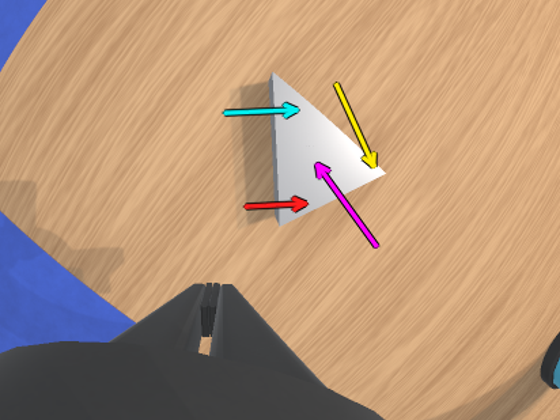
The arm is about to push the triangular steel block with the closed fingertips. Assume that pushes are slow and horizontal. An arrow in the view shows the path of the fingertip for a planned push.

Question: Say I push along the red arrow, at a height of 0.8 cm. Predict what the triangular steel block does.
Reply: It slides, and turns counterclockwise by about 35° (seen from above).
